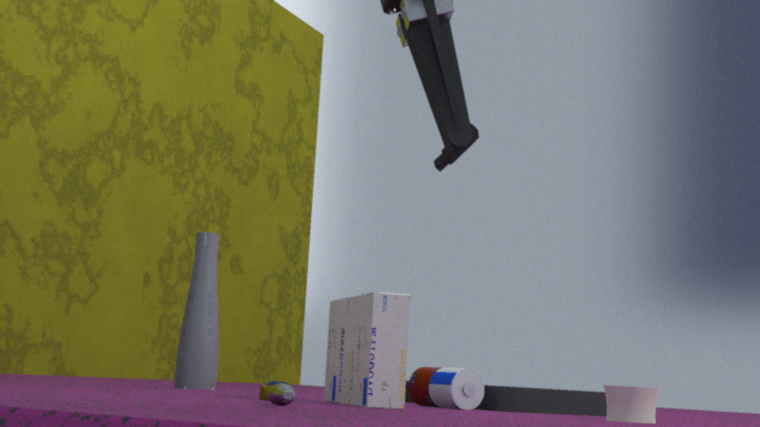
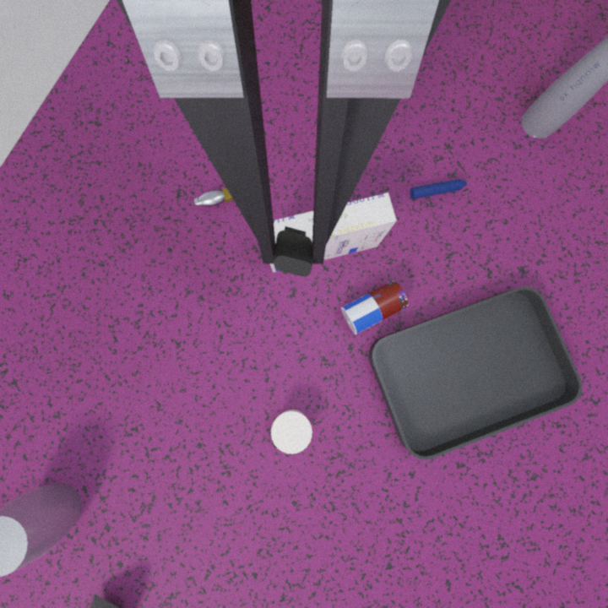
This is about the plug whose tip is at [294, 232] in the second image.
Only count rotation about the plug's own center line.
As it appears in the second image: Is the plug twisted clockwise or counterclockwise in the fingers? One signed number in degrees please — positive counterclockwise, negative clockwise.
-16
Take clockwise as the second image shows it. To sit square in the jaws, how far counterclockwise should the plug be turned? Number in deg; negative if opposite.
16
